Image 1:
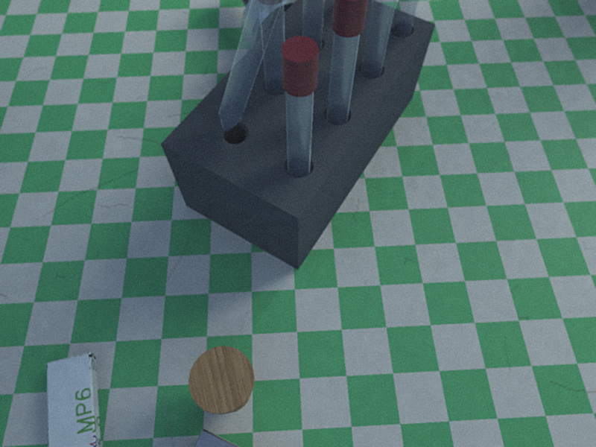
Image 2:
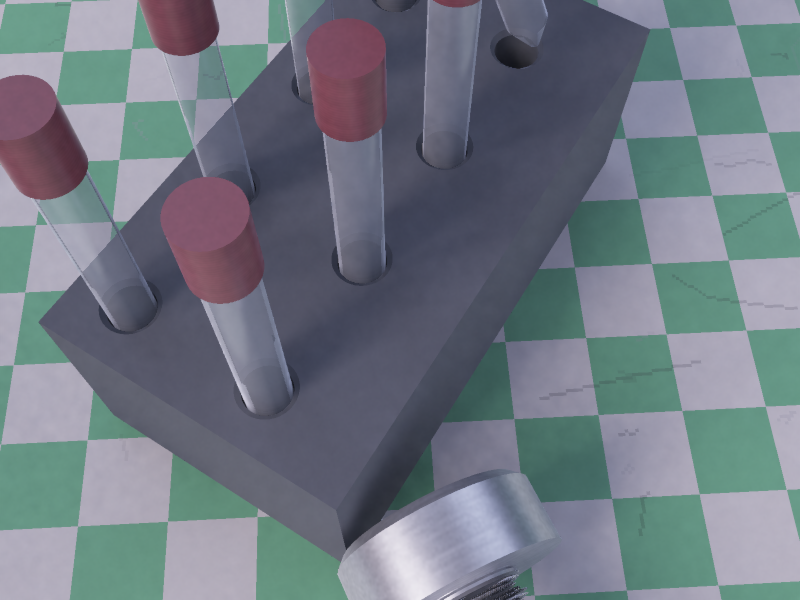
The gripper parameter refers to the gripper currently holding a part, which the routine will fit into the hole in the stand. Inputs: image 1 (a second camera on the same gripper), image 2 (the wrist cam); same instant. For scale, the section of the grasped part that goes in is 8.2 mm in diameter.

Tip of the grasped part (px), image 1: (225, 129)
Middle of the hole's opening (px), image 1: (234, 133)
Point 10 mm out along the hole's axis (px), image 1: (231, 115)
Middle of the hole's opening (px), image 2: (516, 48)
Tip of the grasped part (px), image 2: (534, 42)
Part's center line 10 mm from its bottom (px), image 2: (523, 10)
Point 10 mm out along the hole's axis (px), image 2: (522, 11)
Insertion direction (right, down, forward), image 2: [0.00, 0.47, 0.88]
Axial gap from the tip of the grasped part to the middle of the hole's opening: 1.8 mm
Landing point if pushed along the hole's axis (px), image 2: (533, 49)
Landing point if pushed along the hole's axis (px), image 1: (226, 132)
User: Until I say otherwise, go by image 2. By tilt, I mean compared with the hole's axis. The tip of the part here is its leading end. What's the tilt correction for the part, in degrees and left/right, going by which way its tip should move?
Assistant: 18° left
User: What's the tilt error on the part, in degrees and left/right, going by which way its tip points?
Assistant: 18° right
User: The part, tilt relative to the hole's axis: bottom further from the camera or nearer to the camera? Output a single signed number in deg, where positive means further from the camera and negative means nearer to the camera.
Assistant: 8
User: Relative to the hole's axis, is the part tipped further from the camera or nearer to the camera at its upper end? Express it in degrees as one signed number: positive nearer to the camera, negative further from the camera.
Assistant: 8
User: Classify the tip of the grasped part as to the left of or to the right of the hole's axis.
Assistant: Right
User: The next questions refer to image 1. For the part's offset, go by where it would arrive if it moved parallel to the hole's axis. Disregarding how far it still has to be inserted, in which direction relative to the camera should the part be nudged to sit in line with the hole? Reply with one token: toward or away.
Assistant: toward
